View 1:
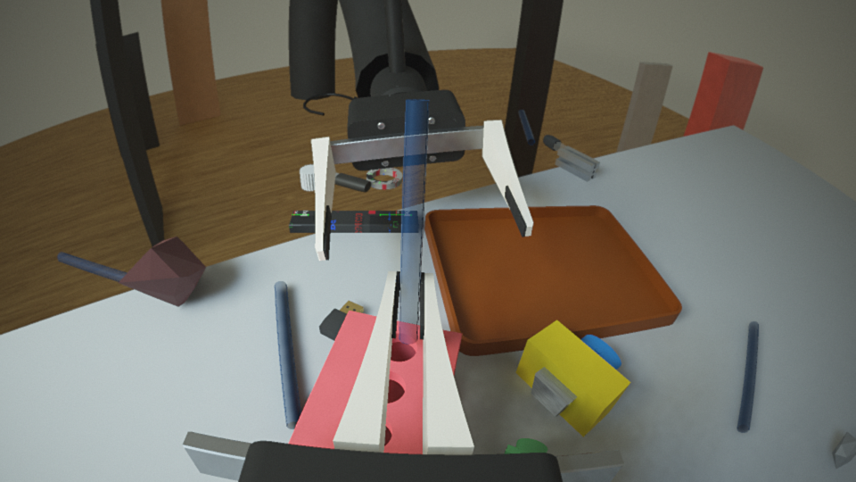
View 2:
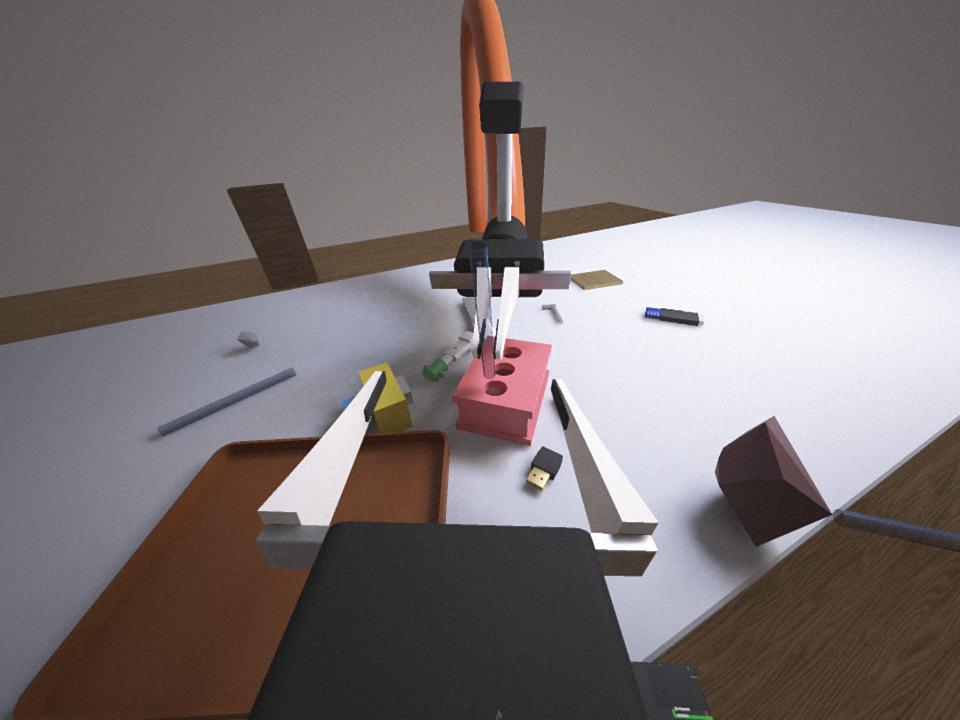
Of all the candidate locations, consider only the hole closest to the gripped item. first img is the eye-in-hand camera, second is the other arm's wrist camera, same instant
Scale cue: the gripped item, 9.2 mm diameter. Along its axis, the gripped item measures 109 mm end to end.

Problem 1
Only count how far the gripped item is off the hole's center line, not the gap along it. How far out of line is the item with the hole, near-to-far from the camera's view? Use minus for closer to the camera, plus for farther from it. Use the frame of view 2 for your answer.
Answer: +3 mm

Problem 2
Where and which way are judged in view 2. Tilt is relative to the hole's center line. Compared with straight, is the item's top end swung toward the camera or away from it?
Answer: The top end is swung toward the camera.

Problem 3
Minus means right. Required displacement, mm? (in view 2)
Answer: -4 mm

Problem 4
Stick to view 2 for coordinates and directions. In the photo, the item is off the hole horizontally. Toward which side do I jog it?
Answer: The right side
